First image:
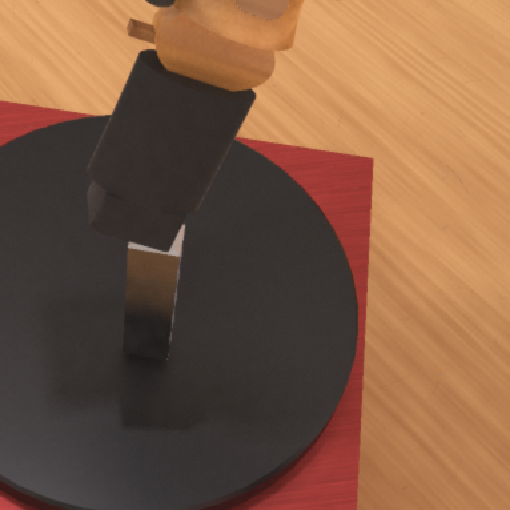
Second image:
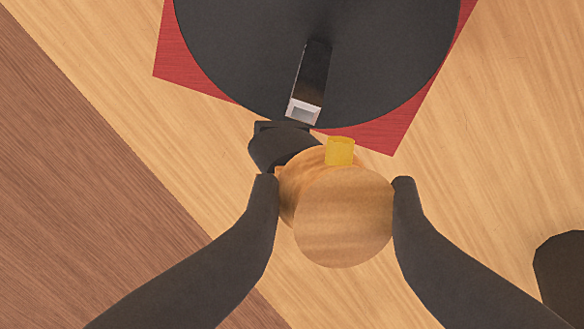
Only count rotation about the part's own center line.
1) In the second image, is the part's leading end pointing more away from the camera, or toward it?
Away
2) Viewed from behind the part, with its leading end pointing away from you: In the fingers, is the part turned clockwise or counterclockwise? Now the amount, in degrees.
Clockwise, 6°
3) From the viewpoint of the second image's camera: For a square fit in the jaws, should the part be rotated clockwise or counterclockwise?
Counterclockwise
